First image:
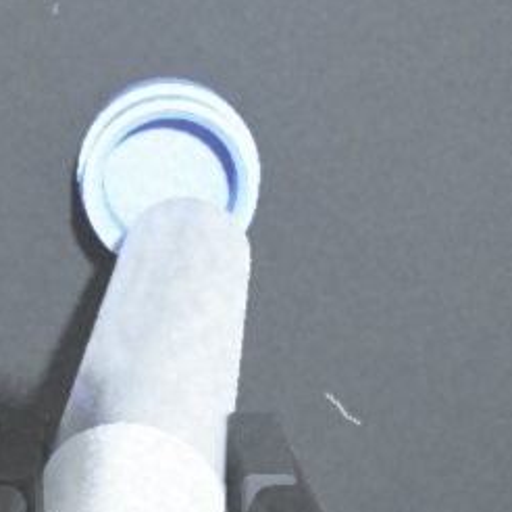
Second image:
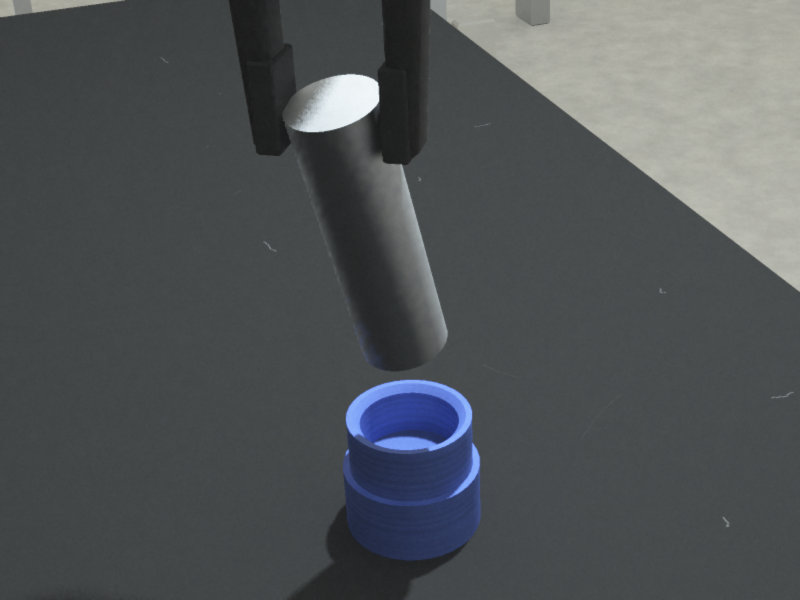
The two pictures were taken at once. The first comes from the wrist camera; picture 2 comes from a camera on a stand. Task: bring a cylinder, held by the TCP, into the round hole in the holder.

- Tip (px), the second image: (404, 340)
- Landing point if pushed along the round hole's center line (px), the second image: (408, 432)

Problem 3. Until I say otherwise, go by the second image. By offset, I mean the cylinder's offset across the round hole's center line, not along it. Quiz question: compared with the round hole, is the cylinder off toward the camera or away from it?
Toward it

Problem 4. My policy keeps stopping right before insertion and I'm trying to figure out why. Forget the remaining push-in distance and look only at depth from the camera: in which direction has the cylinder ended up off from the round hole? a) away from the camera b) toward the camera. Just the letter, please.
b

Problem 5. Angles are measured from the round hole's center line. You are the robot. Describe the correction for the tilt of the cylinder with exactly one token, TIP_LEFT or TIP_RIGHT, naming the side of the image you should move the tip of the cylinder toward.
TIP_LEFT
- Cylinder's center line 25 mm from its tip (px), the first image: (172, 318)
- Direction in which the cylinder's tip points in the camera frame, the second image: [0.22, 0.74, 0.63]
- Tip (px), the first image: (186, 256)
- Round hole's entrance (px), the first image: (170, 187)
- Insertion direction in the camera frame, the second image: [0.04, 0.86, 0.50]
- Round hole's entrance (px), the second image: (408, 415)
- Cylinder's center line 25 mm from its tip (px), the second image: (382, 269)
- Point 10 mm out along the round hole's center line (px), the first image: (172, 195)

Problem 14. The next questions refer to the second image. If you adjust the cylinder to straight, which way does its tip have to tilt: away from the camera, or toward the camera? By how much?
Toward the camera, 10 degrees

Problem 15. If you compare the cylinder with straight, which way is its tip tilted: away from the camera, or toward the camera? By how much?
Away from the camera, 10 degrees
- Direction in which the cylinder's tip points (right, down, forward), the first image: [0.14, -0.43, 0.89]
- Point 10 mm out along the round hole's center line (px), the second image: (407, 386)
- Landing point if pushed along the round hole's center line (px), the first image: (180, 225)

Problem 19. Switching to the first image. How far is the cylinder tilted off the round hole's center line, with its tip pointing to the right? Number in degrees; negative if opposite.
7

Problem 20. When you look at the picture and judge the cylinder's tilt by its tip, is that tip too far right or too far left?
The tip is too far right.
